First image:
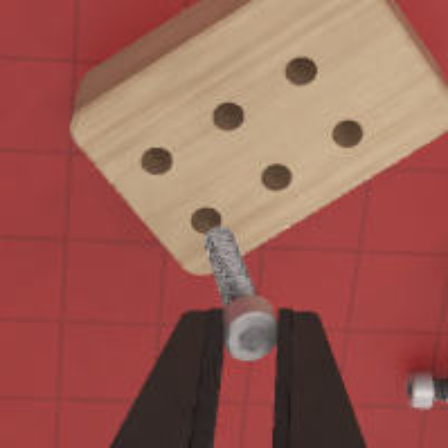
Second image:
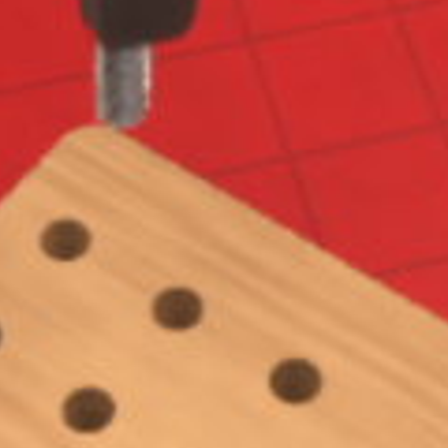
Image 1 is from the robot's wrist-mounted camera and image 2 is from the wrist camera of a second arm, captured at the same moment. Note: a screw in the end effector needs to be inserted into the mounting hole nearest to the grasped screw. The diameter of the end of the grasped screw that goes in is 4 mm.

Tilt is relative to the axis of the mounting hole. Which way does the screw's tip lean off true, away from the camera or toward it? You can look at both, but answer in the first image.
Away

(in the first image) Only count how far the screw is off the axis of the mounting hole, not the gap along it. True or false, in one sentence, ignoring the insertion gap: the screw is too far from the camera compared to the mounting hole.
True, it is too far from the camera.

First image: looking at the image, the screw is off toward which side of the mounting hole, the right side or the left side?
the left side

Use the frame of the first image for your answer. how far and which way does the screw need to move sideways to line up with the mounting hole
1.5 mm right

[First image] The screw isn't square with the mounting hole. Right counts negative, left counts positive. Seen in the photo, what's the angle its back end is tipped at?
-10.3°
